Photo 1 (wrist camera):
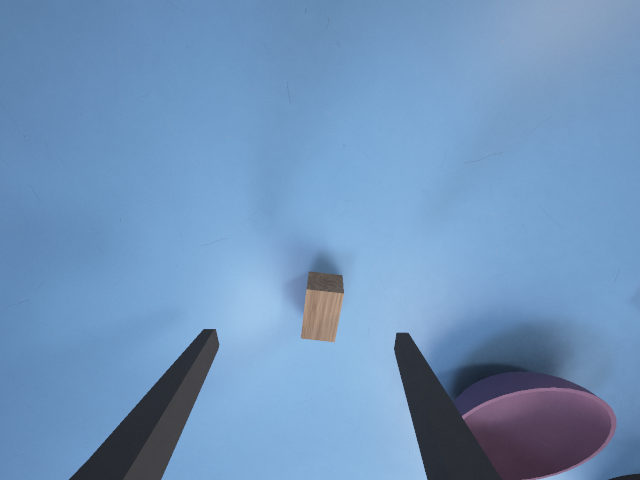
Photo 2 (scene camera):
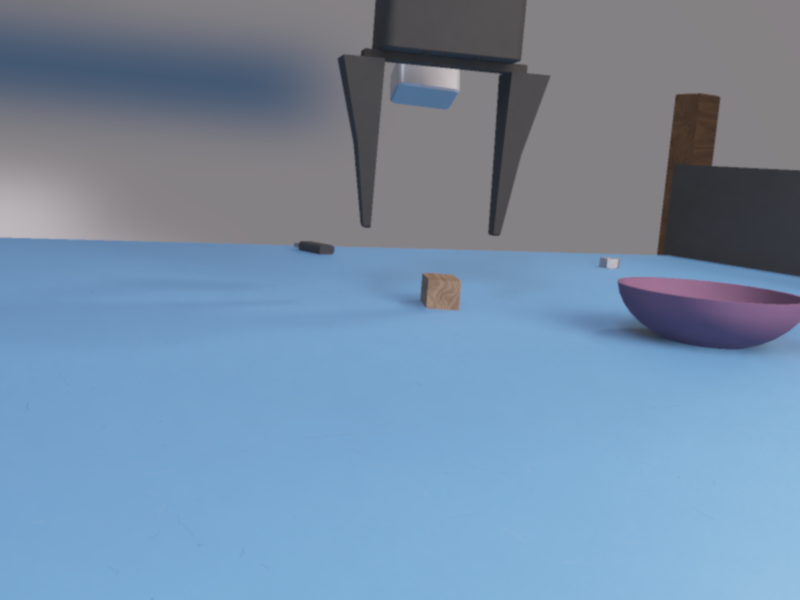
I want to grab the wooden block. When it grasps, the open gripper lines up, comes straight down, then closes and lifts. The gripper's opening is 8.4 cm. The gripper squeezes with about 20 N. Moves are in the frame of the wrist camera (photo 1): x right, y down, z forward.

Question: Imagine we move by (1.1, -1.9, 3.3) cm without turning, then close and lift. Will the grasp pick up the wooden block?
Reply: Yes.

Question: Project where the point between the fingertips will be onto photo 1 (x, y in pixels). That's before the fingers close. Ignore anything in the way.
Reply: (326, 286)

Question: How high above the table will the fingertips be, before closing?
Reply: 0.9 cm

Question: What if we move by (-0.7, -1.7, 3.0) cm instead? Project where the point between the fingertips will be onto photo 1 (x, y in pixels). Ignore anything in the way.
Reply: (296, 290)

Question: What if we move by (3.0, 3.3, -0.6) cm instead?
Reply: (370, 415)

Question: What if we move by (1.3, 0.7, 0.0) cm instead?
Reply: (332, 353)

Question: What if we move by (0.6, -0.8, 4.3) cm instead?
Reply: (318, 301)

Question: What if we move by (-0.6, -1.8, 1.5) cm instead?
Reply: (295, 293)
